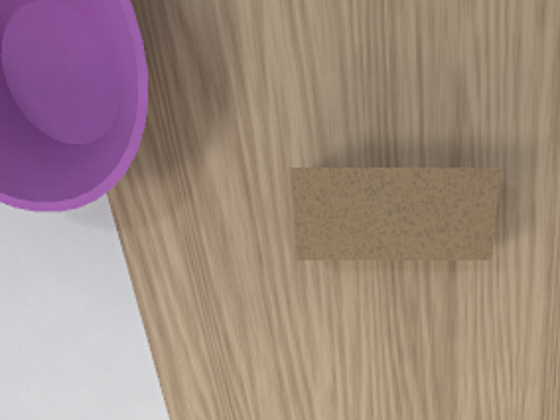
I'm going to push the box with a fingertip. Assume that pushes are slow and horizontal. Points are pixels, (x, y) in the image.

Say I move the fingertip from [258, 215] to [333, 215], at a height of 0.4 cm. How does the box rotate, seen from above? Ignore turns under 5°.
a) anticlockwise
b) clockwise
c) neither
c
